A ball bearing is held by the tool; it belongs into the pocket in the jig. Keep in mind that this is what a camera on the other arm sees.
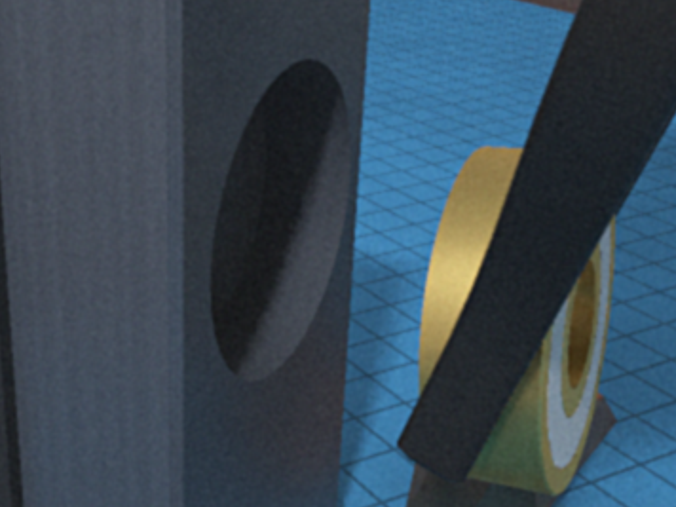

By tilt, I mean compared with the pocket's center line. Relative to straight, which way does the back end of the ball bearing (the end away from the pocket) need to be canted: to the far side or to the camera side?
Far side

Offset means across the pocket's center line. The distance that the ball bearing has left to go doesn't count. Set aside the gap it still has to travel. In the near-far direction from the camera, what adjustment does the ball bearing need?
Move it nearer the camera.

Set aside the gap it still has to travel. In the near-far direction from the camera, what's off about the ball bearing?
It's too far from the camera.

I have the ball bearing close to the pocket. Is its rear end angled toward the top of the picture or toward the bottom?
Top

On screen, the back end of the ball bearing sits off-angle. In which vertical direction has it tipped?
Up

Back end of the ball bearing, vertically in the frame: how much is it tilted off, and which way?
5.2°, up

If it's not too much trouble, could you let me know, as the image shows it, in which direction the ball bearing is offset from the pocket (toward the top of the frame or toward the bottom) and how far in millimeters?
Toward the bottom of the frame, 6.6 mm

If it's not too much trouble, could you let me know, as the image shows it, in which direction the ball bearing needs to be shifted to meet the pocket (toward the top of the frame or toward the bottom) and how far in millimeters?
Toward the top of the frame, 6.6 mm
